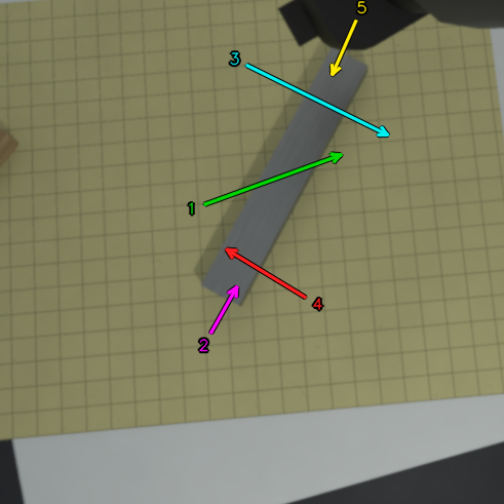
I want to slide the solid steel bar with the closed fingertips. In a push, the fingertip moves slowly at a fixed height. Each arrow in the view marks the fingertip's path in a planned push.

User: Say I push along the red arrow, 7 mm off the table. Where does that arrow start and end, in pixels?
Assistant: From (305, 297) to (227, 249)

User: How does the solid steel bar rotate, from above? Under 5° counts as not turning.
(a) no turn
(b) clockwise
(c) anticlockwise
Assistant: b
